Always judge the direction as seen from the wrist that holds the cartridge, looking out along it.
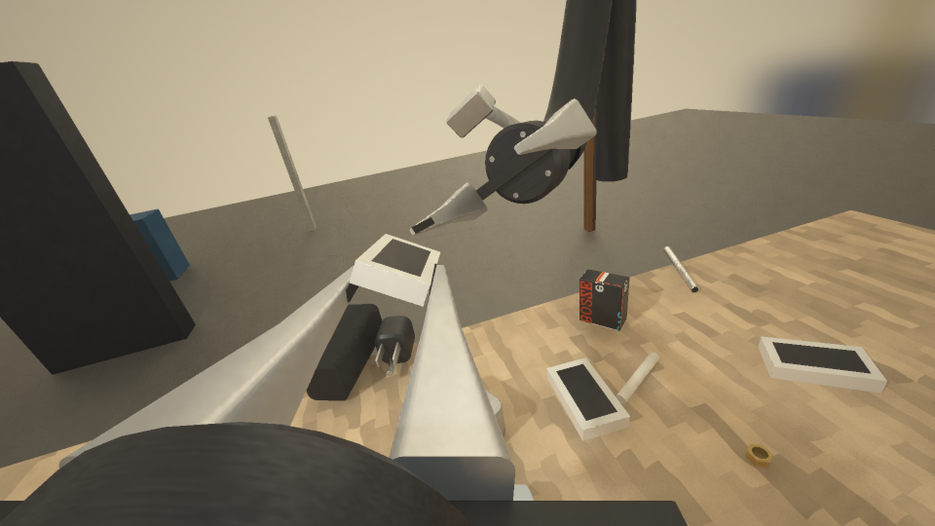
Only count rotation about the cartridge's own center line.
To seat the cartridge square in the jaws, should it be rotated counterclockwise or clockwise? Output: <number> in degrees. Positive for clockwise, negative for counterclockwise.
-19

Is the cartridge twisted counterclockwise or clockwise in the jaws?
clockwise
